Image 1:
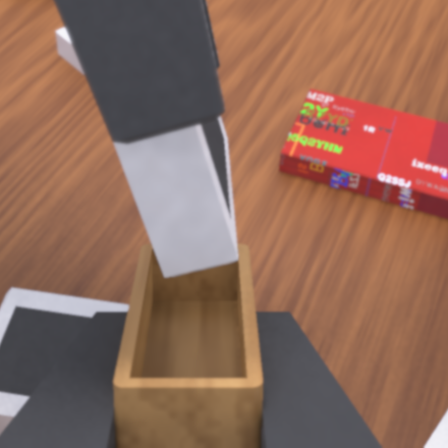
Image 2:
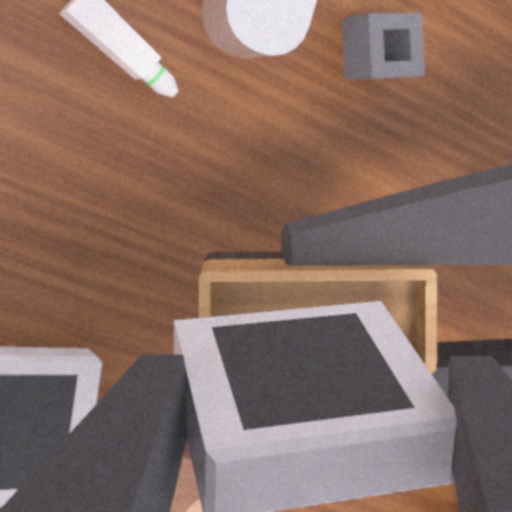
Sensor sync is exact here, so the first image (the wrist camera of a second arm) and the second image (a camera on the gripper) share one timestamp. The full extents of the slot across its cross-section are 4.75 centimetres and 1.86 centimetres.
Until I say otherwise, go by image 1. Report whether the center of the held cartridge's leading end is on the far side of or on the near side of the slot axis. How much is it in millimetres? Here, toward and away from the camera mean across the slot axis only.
9.2 mm to the far side
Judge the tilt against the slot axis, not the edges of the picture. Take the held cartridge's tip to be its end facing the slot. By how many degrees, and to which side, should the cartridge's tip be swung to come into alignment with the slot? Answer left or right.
16 degrees, left
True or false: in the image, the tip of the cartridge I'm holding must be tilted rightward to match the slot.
False
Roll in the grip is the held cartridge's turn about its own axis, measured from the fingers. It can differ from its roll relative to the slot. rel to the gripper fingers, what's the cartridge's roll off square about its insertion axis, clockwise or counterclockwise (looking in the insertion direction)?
clockwise
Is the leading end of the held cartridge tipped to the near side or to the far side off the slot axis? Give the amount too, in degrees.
12° to the far side
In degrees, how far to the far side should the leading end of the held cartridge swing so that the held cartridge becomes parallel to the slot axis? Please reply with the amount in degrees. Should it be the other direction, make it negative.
-12
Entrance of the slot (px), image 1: (192,303)
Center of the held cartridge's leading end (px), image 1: (201,205)
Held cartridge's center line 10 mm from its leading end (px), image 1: (187,162)
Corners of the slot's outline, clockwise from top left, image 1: (151,248), (237,248), (247,378), (129,378)
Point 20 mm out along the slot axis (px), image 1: (191,202)
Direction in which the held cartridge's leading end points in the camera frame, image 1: [0.26, 0.87, 0.42]
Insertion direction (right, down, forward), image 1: [0.00, 0.97, 0.22]
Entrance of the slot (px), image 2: (318,323)
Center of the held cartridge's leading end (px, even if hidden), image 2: (278,336)
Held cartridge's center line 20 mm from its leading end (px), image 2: (303,393)
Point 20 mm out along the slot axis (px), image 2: (325,349)
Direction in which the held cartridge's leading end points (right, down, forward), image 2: [-0.27, -0.28, 0.92]
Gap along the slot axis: 15.8 mm
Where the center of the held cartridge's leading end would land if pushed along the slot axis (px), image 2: (276,316)
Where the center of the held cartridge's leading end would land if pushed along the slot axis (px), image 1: (201,280)
